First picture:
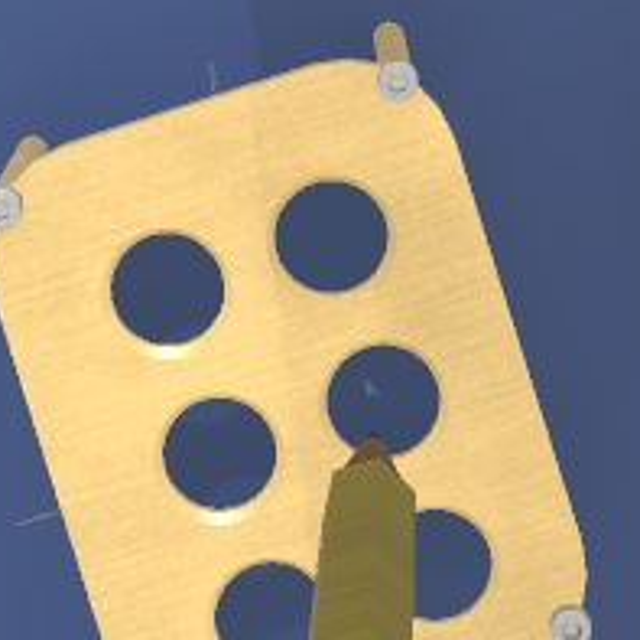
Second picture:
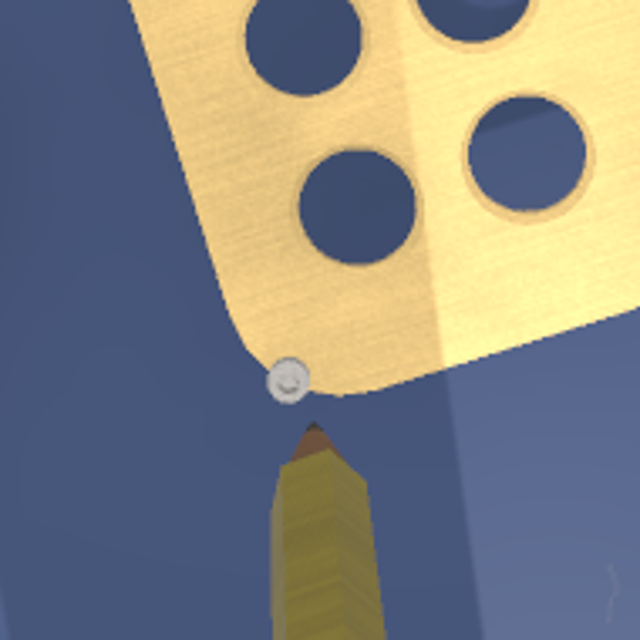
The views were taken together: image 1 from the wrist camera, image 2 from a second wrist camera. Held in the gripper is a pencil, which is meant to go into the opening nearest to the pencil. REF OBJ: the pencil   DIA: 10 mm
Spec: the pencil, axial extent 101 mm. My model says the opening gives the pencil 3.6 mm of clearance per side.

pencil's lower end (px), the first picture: (373, 435)
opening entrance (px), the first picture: (331, 240)
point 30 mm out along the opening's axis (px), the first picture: (334, 331)
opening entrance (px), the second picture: (357, 211)
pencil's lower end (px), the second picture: (313, 426)
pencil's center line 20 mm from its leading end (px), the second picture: (321, 535)
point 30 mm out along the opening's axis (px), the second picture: (354, 302)
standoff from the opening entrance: 57.9 mm
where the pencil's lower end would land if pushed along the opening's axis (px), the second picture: (330, 218)
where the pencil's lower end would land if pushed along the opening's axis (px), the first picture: (357, 233)
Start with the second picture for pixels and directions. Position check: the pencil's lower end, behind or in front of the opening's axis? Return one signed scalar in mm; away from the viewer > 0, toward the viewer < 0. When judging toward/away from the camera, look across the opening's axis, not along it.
1.3
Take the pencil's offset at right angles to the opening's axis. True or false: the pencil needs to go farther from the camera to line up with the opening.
False
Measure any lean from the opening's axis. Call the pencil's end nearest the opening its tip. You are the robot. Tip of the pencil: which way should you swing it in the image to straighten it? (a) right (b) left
a
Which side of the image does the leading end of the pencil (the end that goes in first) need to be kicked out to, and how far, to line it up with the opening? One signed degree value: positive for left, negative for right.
-4°
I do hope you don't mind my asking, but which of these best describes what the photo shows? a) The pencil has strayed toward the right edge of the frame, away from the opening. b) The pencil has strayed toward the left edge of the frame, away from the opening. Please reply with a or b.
b
